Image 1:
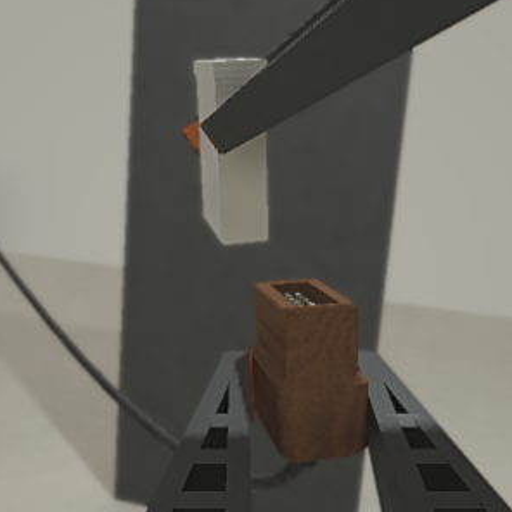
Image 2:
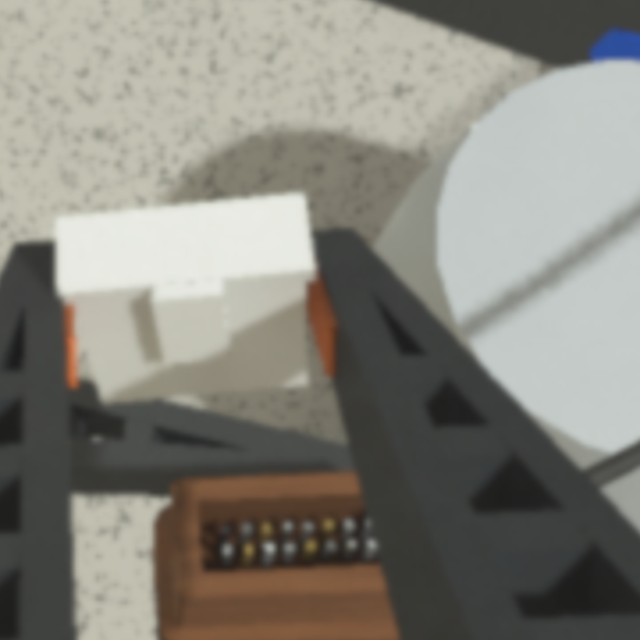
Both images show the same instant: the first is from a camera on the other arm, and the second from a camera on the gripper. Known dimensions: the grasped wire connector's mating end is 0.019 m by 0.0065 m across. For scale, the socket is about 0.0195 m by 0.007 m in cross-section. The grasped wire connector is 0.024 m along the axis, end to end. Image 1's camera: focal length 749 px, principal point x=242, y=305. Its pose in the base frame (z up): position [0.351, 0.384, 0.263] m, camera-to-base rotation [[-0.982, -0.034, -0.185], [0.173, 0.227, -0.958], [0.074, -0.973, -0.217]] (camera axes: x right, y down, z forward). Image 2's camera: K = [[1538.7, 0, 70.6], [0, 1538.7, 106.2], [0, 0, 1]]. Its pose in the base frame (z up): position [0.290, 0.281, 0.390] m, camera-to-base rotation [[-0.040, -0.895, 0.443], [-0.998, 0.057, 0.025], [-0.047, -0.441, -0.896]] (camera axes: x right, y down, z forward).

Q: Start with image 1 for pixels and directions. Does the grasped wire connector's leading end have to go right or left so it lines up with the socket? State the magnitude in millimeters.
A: 10 mm right
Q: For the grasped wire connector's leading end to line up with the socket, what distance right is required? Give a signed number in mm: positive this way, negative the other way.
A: +10
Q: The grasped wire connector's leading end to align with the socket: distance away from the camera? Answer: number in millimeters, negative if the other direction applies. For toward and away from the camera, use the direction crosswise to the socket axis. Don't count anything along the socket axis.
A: +11
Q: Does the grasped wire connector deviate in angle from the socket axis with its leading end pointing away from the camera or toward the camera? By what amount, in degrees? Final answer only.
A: 6 degrees away
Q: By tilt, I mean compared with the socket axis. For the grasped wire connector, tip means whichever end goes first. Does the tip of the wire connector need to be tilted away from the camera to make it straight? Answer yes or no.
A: no
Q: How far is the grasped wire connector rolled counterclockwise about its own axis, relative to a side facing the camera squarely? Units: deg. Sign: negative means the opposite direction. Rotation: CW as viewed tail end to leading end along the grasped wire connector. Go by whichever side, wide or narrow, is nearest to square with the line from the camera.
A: +9
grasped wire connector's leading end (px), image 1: x=233, y=229
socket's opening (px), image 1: x=301, y=292
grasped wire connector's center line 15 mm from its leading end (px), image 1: x=229, y=126
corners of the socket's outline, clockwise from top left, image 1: x=269, y=284, x=307, y=281, x=339, y=302, x=295, y=306
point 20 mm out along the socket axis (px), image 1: x=298, y=171
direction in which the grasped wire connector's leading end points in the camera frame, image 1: [0.03, 0.95, 0.32]
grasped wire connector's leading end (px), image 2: x=201, y=363
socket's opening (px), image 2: x=300, y=531
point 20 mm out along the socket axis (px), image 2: x=324, y=458
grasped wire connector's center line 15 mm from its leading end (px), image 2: x=190, y=292
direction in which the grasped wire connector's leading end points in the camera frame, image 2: [0.14, 0.54, 0.83]
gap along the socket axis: 12 mm
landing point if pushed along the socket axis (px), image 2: x=196, y=413
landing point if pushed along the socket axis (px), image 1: x=237, y=310
